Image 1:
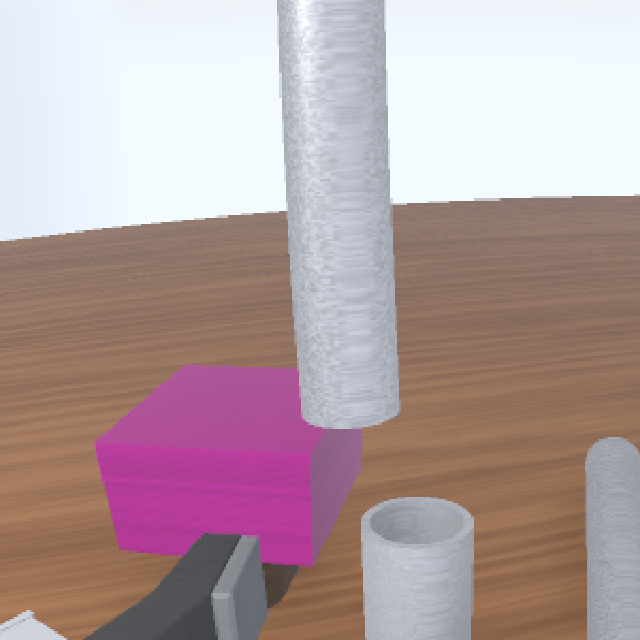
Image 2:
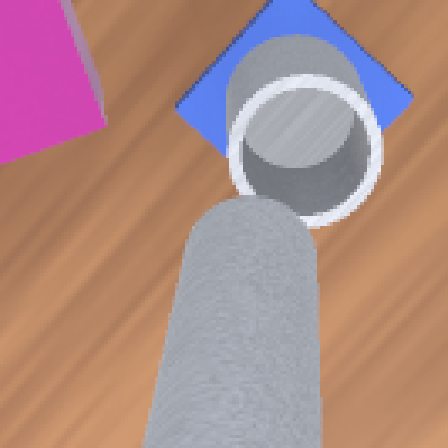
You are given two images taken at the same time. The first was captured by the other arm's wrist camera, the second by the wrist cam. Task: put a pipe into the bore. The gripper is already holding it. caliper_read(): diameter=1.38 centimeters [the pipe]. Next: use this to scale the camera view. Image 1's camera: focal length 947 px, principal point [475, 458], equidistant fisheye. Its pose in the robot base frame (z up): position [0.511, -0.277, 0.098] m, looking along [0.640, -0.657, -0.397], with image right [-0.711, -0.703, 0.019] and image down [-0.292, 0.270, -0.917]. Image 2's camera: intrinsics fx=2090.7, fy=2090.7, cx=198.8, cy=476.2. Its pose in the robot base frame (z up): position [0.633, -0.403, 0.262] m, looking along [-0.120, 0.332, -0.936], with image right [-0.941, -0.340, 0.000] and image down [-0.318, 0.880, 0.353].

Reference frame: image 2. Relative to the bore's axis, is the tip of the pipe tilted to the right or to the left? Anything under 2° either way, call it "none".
right

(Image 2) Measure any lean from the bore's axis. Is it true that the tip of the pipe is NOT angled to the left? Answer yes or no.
yes

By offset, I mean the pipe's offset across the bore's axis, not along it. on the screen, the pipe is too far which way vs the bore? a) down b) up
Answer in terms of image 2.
a

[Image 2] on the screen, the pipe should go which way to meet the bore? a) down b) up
b
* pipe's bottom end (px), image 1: [350, 411]
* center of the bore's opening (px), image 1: [417, 521]
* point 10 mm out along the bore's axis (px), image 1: [416, 460]
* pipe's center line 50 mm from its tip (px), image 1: [332, 45]
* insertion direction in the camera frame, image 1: [-0.02, 0.92, 0.40]
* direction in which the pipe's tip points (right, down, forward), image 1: [0.02, 0.93, 0.37]
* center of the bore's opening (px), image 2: [305, 152]
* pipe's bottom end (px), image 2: [250, 261]
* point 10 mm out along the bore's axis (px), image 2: [309, 171]
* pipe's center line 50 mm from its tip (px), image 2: [236, 414]
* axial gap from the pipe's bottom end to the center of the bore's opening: 19.0 mm
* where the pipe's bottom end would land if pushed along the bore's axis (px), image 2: [246, 217]
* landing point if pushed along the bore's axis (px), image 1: [355, 532]

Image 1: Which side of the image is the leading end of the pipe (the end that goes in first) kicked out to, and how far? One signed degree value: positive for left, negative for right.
-2.0°

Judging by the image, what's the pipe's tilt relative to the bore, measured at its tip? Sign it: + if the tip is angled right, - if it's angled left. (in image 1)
2.0°

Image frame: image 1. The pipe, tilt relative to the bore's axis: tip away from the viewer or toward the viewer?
toward
